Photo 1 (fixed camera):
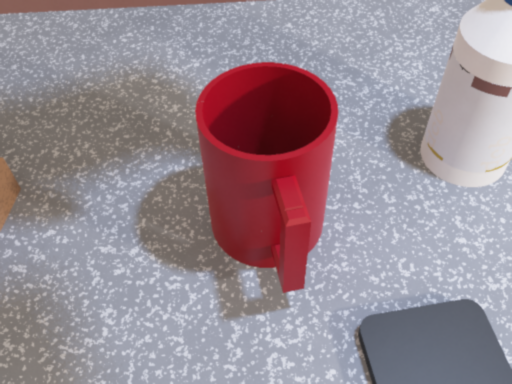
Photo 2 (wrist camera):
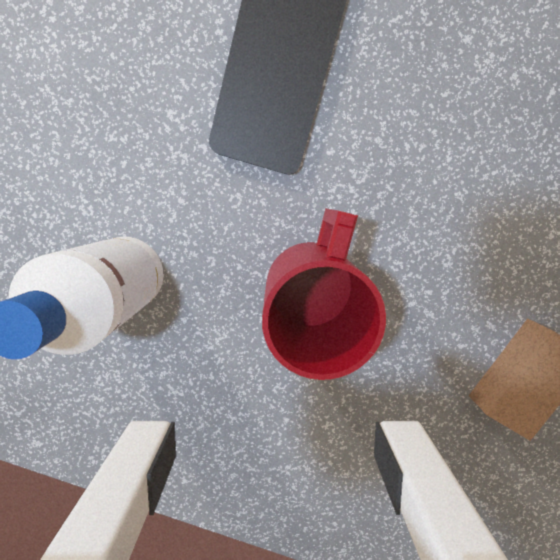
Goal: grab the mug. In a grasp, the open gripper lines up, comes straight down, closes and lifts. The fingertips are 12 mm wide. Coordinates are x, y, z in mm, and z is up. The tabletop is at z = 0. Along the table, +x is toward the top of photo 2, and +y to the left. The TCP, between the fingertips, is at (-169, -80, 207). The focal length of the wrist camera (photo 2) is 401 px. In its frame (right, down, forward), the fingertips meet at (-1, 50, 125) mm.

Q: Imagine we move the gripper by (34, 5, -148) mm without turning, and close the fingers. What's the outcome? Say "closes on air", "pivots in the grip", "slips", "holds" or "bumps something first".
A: bumps something first
